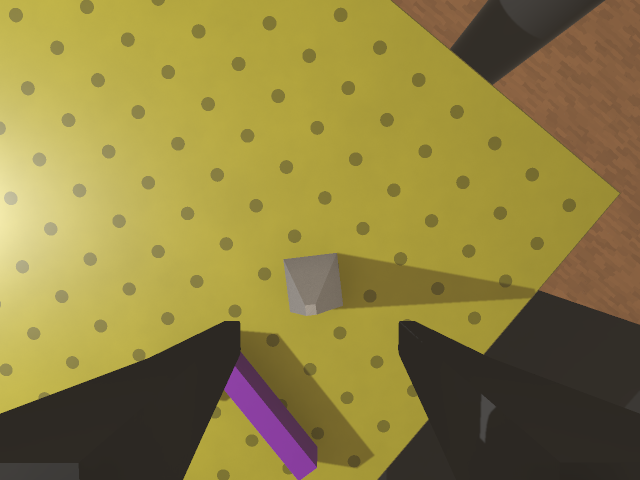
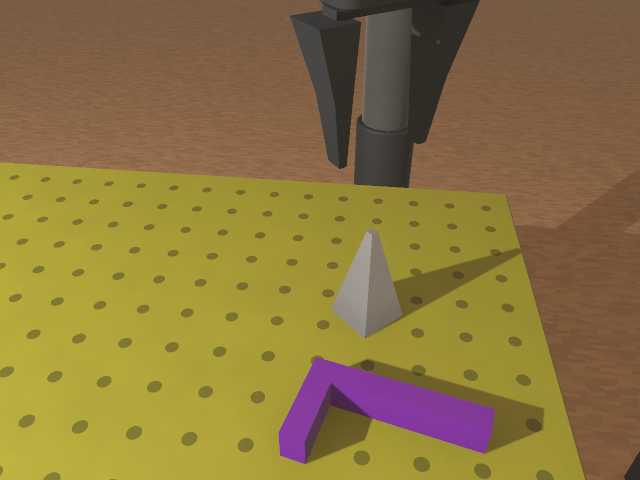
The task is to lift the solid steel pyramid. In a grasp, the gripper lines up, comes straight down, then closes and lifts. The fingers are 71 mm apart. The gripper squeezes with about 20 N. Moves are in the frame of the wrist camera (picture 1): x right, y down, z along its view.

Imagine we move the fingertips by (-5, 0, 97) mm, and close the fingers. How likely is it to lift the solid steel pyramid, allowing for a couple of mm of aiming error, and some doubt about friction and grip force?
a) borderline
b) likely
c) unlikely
a

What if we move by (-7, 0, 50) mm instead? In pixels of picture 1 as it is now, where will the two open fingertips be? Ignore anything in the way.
(246, 313) and (367, 313)

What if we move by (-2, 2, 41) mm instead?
(252, 320) and (378, 320)

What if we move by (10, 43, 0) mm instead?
(261, 431) and (419, 431)

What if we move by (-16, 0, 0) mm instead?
(205, 336) and (363, 336)
